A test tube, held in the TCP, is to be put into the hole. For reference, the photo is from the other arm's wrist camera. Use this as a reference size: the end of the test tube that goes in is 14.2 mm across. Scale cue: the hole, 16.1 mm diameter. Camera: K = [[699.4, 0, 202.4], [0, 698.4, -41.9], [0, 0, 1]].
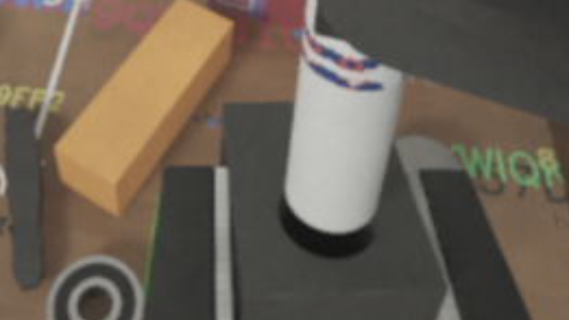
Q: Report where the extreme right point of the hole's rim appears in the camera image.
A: (377, 226)
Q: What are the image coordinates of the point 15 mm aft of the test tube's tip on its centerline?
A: (342, 129)
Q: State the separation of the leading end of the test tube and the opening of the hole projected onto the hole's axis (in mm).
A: 5
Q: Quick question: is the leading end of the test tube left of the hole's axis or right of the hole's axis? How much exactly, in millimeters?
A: 0 mm
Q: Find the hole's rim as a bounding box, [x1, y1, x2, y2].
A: [277, 174, 377, 258]
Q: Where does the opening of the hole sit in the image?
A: (327, 214)
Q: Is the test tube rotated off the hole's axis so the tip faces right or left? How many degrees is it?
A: 0°
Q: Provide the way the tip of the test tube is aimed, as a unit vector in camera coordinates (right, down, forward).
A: [-0.01, 0.84, 0.55]
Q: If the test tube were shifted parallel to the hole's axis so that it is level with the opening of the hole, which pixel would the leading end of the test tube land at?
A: (326, 218)
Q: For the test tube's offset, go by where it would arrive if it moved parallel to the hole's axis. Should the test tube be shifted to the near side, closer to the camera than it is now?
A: No
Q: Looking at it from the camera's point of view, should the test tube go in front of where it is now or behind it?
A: behind
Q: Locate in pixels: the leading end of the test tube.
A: (330, 196)
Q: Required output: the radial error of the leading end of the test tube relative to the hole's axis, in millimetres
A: 1
